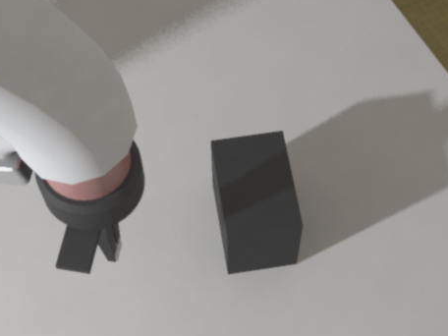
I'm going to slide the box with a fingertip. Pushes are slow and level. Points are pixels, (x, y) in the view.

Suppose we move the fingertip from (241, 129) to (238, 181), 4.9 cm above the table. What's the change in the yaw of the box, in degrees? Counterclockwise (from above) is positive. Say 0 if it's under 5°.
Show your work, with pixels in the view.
In the view, it goes mostly down.
The center of mass is at (254, 204).
The push's line passes left of the center of mass.
Pushing down, left of the center of mass, turns it counterclockwise.
Answer: 13
